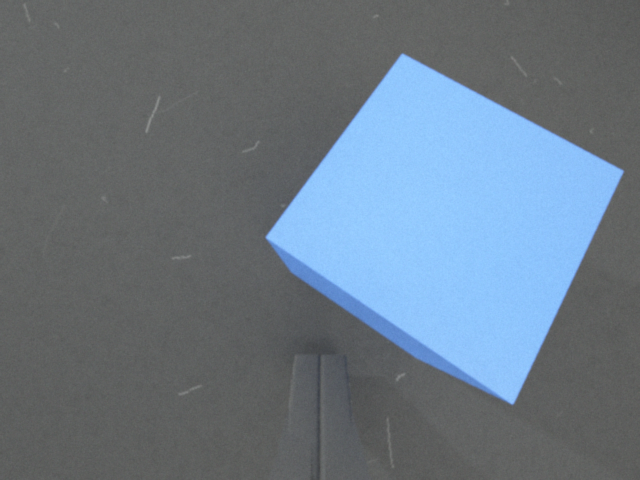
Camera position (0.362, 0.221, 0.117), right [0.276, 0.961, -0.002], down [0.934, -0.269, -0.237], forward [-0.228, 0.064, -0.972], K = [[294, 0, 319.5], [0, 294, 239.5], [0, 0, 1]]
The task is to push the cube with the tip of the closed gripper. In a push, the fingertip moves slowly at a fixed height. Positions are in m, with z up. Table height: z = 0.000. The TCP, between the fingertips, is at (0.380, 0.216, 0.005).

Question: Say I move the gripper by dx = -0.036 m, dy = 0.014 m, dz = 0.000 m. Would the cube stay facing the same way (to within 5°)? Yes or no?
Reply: No

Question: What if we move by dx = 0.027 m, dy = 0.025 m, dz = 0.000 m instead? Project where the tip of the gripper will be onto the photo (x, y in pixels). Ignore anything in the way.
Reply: (414, 425)
